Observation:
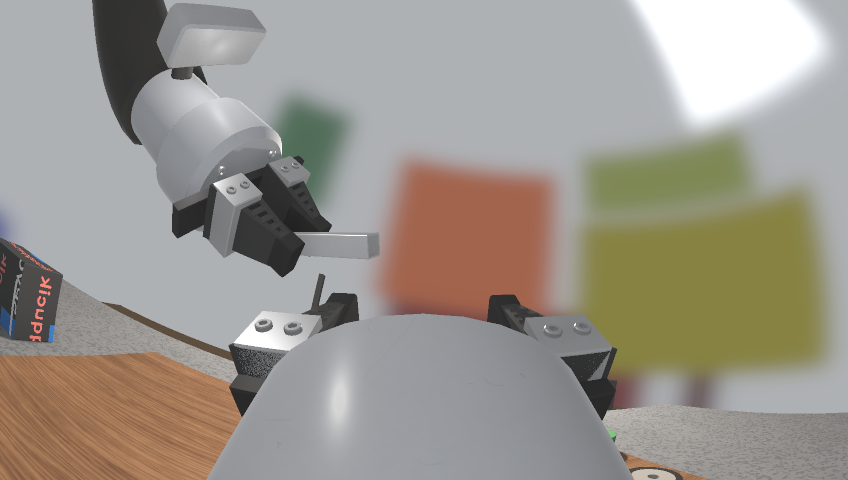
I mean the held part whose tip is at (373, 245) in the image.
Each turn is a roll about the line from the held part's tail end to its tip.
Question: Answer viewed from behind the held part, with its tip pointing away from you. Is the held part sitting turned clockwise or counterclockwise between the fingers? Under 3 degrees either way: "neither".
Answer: counterclockwise
